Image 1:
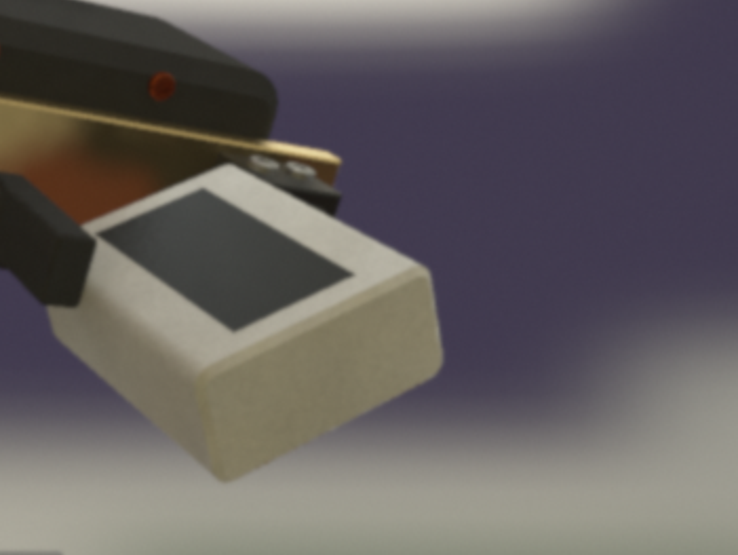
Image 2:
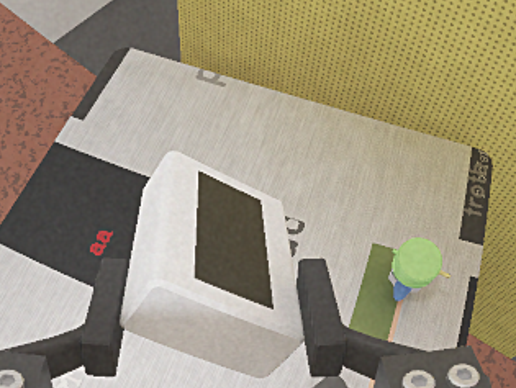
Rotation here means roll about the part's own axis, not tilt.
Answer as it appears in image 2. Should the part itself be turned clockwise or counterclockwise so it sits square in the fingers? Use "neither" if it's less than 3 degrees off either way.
Counterclockwise
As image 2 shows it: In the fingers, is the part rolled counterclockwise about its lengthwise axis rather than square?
No
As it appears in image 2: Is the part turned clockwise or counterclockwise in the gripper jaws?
Clockwise
